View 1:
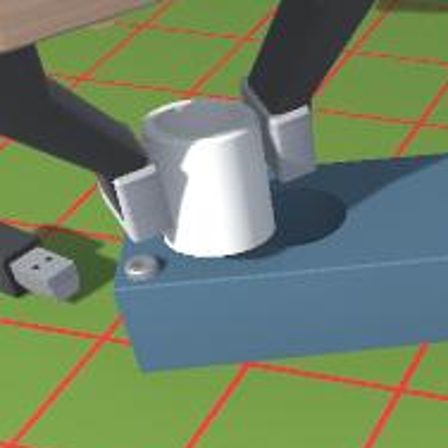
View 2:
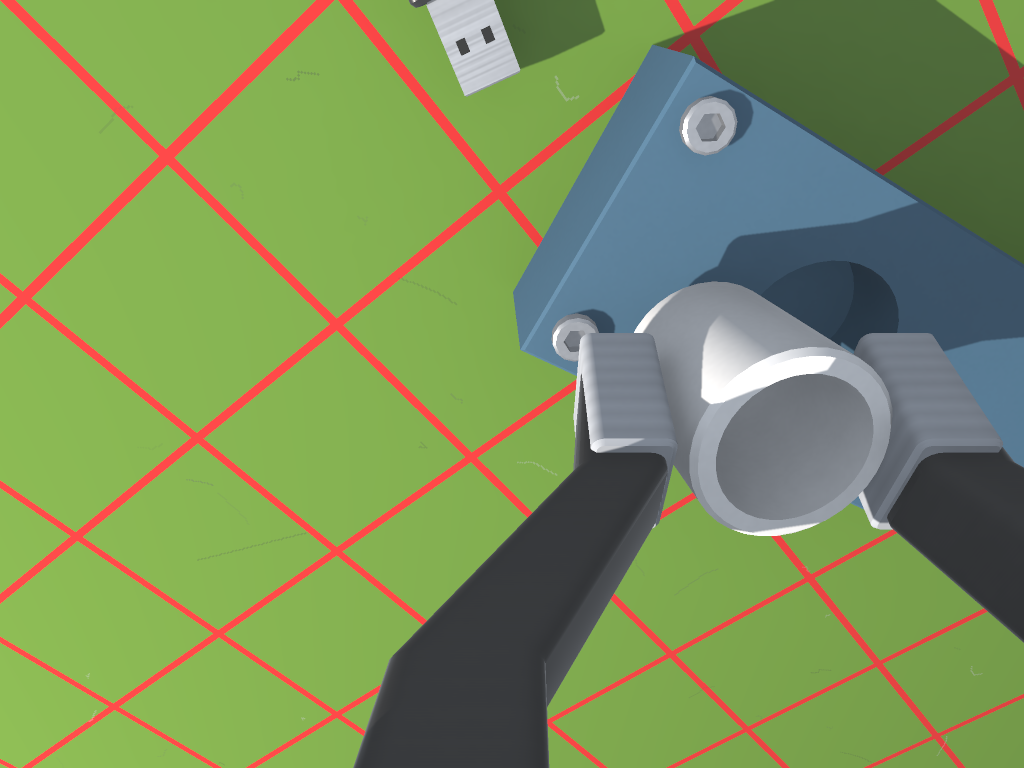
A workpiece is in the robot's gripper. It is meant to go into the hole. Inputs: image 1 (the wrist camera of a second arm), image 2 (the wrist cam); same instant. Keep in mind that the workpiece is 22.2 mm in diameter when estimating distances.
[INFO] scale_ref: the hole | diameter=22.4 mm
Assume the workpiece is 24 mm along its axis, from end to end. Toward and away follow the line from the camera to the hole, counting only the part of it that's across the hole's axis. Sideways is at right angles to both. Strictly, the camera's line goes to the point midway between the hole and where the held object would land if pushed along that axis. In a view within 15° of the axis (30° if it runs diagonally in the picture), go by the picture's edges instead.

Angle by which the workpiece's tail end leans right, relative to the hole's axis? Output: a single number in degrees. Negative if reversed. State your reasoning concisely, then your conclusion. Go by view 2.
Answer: Leading end at (703, 362)
20 mm back along its center line: (774, 430)
If it were straight, that would be at (754, 444)
The difference has a component of 24.1 px right
At about 9.41 px/mm, that's 24.1 / 9.41 = 2.6 mm
Its tail end leans asin(2.6 / 20) = 7° that way, so its leading end points left
=> 7
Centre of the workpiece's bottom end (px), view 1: (220, 230)
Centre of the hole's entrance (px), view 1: (294, 216)
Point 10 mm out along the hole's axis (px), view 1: (286, 176)
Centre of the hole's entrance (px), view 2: (817, 338)
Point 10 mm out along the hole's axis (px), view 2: (850, 371)
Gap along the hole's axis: 4.1 mm
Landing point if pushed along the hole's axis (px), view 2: (695, 348)
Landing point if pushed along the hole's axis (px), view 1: (224, 247)
